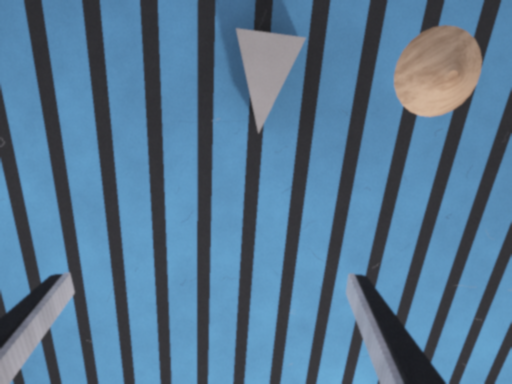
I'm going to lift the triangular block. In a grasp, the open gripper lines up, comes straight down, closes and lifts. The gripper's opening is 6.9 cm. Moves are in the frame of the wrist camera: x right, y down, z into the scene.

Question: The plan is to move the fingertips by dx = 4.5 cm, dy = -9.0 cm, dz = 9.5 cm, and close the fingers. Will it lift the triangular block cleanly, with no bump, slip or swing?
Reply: No.

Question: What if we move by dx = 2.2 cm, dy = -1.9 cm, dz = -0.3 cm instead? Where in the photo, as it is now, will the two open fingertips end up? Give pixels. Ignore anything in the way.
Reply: (157, 208) and (438, 209)

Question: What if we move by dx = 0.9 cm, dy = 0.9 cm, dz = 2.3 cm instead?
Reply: (140, 292) and (355, 293)

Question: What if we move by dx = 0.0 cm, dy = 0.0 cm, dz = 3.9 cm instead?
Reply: (129, 254) and (319, 255)

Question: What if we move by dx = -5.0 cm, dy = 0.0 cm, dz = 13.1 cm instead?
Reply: (101, 228) and (212, 228)

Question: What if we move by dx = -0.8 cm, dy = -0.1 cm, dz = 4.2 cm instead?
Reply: (110, 251) and (295, 251)

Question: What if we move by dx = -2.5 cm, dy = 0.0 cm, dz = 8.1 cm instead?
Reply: (110, 238) and (252, 239)
